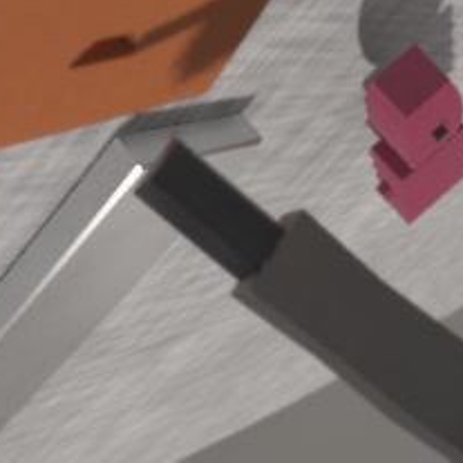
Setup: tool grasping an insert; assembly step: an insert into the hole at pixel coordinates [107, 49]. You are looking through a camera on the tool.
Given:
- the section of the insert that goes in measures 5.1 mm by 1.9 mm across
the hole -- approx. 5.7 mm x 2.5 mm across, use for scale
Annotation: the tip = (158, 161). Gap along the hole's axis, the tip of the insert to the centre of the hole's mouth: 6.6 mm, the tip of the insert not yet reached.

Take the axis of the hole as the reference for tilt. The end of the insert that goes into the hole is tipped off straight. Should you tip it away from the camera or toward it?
away
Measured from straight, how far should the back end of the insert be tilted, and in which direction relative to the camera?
31°, toward the camera
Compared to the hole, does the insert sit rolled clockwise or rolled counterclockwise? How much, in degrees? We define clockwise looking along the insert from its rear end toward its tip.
counterclockwise, 25°
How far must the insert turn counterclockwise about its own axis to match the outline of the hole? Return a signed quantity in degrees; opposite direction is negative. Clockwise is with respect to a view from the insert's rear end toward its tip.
-25
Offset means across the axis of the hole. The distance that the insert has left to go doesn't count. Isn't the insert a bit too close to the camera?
No
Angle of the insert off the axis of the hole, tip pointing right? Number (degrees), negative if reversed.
-10
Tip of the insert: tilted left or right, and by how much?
Left by 10°
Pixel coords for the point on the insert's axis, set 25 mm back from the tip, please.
(430, 382)
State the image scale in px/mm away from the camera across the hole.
6.8
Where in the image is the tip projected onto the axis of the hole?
(169, 126)
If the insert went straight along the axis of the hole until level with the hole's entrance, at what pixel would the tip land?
(100, 86)
